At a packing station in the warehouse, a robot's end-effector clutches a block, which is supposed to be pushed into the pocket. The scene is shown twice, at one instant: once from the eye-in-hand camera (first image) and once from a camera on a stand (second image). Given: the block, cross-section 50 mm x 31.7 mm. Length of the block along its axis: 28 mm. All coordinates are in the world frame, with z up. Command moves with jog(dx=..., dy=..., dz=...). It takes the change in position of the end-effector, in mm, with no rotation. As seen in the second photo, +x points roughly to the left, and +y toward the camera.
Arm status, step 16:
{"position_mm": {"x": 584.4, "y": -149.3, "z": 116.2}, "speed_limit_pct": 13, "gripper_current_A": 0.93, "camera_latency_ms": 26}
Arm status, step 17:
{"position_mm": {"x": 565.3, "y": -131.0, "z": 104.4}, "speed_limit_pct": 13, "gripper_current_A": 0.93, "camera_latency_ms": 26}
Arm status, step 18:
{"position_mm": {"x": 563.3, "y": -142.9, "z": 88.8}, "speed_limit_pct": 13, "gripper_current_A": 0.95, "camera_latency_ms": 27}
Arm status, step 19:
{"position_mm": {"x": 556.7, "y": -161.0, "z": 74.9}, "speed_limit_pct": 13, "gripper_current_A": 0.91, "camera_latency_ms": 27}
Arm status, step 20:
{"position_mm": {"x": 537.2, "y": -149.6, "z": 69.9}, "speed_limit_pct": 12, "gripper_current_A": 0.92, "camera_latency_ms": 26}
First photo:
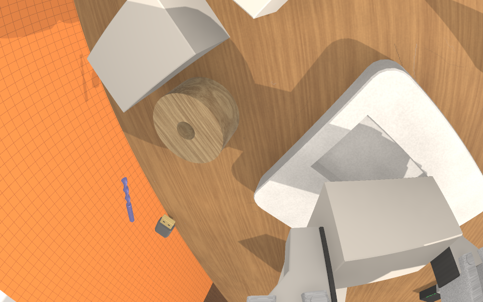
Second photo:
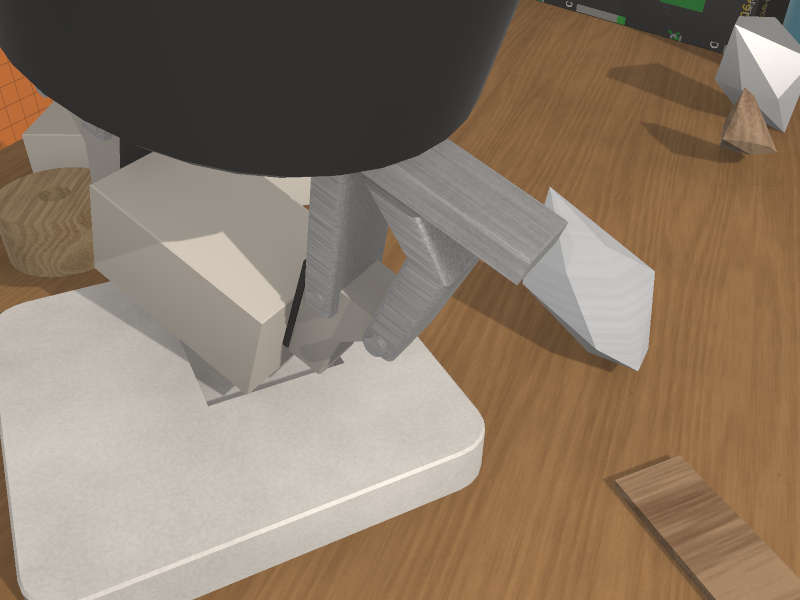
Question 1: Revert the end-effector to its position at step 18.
jog(dx=26.1, dy=6.7, dz=18.9)
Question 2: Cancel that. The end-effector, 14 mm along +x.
jog(dx=14.0, dy=0.0, dz=0.0)
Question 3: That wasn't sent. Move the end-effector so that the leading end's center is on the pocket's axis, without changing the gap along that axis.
jog(dx=-5.5, dy=-2.3, dz=0.0)
